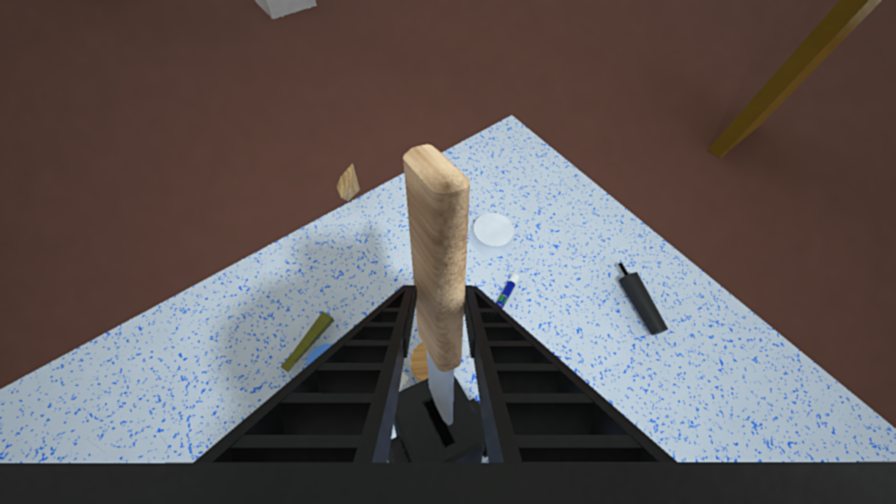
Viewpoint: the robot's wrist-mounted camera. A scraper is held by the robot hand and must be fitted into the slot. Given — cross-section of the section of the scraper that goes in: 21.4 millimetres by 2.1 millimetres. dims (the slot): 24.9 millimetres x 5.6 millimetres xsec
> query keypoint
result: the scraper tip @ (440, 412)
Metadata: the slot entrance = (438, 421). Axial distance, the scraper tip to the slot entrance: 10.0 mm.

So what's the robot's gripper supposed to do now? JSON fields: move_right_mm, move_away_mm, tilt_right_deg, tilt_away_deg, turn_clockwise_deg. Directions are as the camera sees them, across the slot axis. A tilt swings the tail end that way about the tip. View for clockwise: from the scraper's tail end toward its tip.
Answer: {"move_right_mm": -1.0, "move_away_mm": 0.1, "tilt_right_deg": 0, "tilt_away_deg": 0, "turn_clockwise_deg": 0}
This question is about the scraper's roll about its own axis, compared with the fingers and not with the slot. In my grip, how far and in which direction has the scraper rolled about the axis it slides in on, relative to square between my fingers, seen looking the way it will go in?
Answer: 27° counterclockwise
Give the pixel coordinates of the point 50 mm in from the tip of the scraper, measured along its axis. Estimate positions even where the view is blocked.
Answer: (439, 354)
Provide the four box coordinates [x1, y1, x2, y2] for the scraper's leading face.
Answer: [435, 404, 445, 419]
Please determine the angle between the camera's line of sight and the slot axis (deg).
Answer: 24°
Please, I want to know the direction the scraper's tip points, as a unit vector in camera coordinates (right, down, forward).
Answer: [0.00, 0.75, 0.66]
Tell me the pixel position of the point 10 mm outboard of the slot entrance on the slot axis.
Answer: (438, 411)
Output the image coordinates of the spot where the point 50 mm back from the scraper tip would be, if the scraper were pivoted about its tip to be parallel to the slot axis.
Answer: (439, 355)
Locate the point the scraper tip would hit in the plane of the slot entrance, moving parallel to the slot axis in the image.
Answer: (440, 421)
